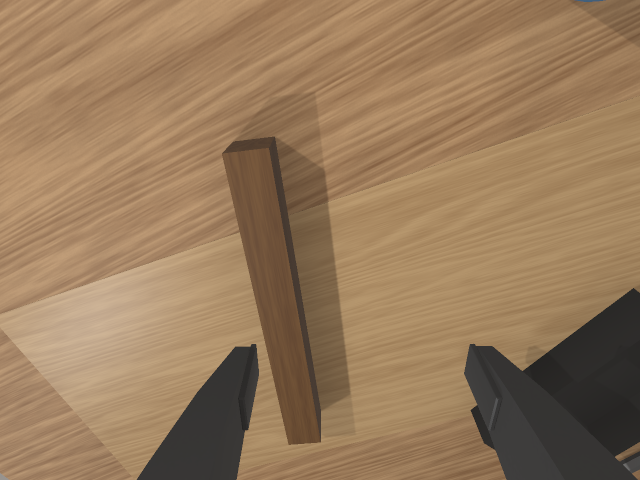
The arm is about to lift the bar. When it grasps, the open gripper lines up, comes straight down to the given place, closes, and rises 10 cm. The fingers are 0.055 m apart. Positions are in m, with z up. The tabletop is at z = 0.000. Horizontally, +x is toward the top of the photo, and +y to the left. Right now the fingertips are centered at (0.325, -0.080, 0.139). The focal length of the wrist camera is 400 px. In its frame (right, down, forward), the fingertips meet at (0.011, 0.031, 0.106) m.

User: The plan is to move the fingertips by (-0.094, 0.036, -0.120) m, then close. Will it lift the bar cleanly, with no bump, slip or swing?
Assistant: Yes

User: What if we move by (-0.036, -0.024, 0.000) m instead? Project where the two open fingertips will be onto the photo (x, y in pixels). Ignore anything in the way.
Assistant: (346, 449) and (528, 450)

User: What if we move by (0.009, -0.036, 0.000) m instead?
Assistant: (396, 330) and (614, 330)

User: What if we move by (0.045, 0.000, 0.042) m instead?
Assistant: (183, 313) and (637, 312)

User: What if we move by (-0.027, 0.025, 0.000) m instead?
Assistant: (180, 428) and (367, 428)
